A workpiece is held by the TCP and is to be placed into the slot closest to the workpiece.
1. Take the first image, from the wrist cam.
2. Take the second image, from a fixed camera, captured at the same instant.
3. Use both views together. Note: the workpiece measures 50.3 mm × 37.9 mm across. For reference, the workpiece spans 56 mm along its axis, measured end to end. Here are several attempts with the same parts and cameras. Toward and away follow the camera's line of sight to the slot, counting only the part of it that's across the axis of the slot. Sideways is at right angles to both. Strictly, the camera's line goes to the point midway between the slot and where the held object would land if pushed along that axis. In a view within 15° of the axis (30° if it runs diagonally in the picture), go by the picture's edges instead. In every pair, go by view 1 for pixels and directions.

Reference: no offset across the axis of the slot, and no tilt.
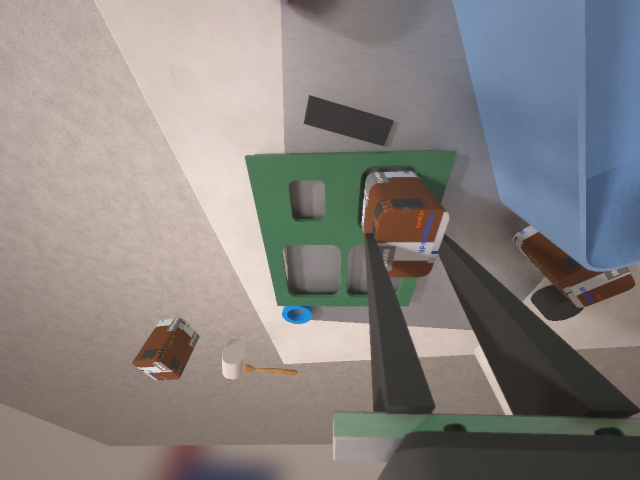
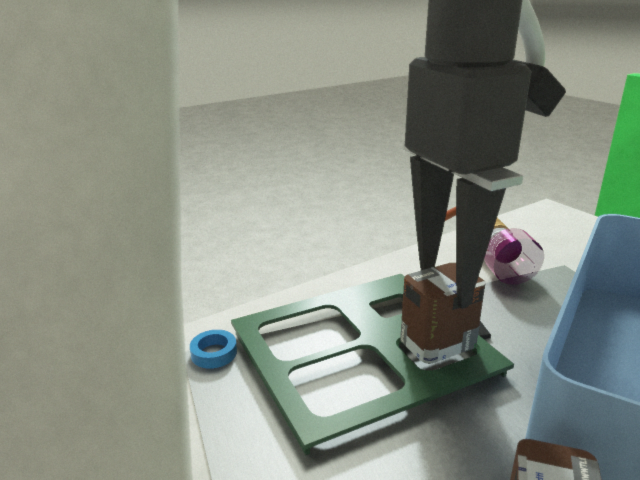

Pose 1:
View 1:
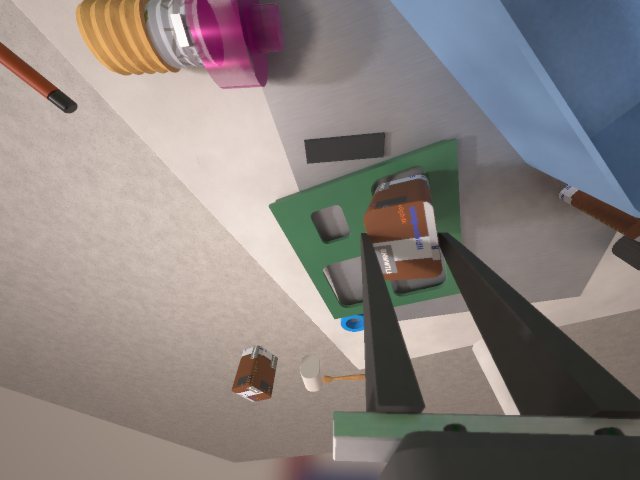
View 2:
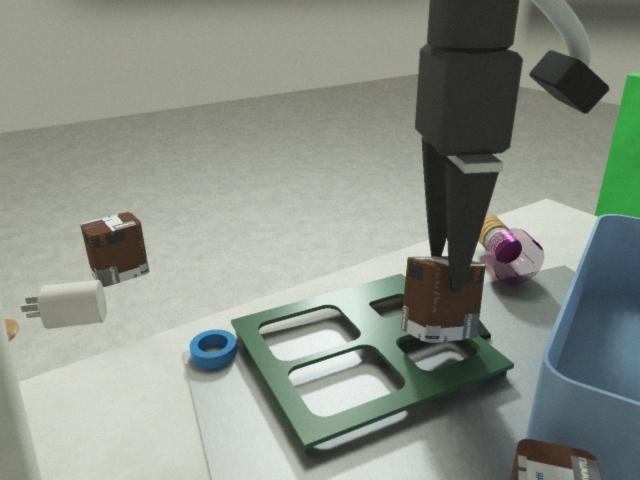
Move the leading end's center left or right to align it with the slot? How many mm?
0.8 mm right

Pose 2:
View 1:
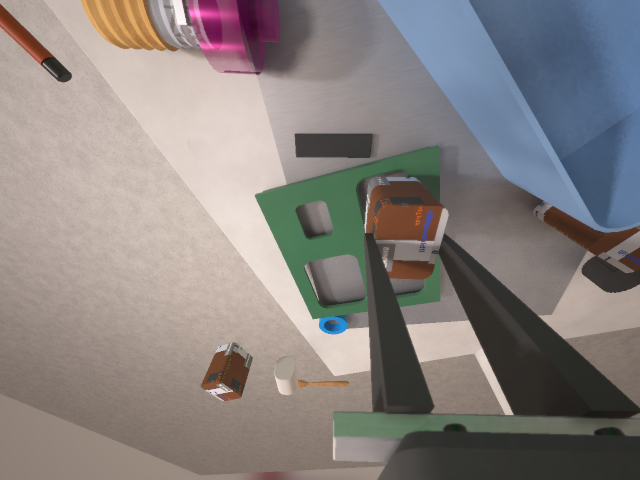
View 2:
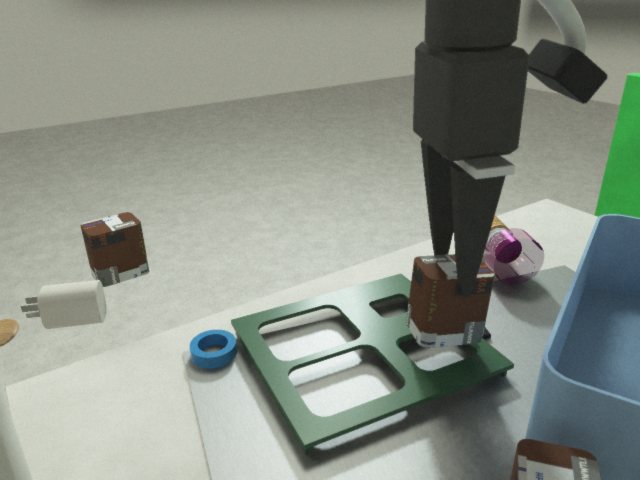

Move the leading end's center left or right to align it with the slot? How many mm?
1.7 mm left
